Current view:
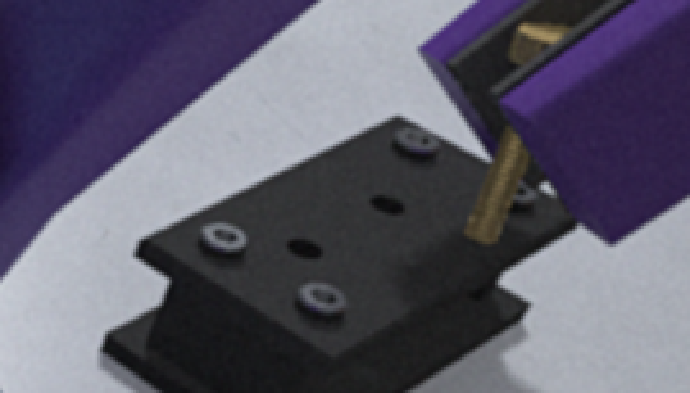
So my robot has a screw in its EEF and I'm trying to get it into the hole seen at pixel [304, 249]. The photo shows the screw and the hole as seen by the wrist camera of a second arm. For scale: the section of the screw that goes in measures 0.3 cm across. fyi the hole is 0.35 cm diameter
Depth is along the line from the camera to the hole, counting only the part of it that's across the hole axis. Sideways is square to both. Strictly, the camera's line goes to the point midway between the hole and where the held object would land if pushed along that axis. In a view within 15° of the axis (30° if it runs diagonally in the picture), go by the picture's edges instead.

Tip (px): (479, 237)
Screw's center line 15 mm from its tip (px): (540, 87)
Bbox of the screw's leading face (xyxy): [463, 230, 496, 243]
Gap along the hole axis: 1.8 mm
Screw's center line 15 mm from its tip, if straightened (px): (553, 101)
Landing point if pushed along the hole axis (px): (471, 252)
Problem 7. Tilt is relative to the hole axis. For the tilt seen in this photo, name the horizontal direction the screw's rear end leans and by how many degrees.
Left, 5°
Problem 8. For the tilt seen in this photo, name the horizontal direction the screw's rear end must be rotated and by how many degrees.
Right, 5°
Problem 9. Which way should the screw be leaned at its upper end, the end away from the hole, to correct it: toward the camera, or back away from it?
Toward the camera
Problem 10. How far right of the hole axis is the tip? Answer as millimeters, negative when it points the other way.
13.7
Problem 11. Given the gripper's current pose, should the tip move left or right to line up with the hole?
Left
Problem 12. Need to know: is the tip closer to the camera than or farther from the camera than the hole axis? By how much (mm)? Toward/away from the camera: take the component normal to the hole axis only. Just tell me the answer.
Farther, 9.8 mm
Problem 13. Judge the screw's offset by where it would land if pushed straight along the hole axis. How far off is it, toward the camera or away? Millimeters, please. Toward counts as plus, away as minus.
-9.8 mm
